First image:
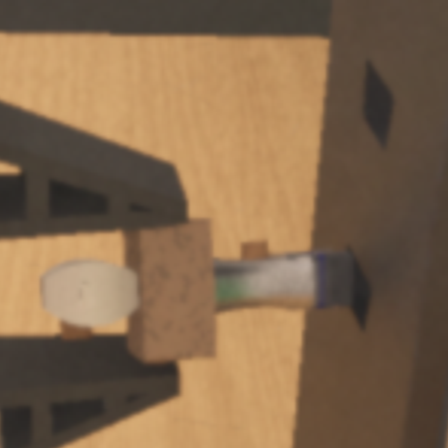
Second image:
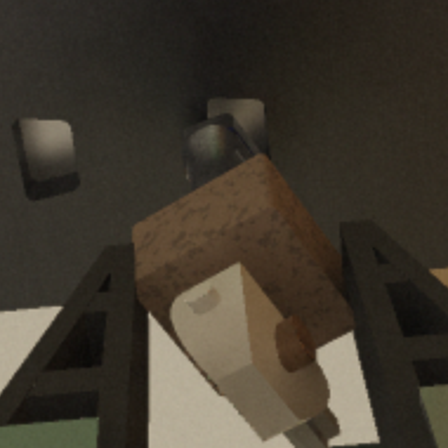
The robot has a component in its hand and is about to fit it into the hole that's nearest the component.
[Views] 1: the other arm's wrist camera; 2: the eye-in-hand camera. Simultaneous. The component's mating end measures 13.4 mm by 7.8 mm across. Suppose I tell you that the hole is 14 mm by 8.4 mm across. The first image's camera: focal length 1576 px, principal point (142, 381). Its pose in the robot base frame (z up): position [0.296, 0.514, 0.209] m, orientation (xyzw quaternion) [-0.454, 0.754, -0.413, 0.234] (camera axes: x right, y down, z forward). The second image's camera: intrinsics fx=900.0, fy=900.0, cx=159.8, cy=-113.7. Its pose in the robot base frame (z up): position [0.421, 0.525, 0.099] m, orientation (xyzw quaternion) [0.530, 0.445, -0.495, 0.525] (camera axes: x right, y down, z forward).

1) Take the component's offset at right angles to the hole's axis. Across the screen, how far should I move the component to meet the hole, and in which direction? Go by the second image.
1.9 mm to the right
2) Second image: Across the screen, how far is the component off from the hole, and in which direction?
1.9 mm to the left
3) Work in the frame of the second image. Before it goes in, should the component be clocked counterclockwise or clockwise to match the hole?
clockwise
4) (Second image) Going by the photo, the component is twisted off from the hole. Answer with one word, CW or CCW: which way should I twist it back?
CW
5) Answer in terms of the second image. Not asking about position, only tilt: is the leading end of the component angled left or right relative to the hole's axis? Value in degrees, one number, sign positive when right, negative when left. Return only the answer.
0.0
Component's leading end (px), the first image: (341, 278)
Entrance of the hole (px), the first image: (356, 289)
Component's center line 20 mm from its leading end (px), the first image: (202, 285)
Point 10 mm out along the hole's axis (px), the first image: (287, 293)
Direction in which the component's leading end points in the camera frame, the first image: [0.99, -0.06, 0.13]
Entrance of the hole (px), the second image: (239, 138)
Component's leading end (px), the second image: (227, 150)
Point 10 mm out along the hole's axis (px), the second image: (245, 180)
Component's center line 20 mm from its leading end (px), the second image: (239, 245)
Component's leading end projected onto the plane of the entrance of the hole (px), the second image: (226, 141)
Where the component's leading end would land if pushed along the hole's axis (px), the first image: (357, 277)
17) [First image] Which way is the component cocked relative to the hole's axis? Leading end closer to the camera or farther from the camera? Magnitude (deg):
0.0°
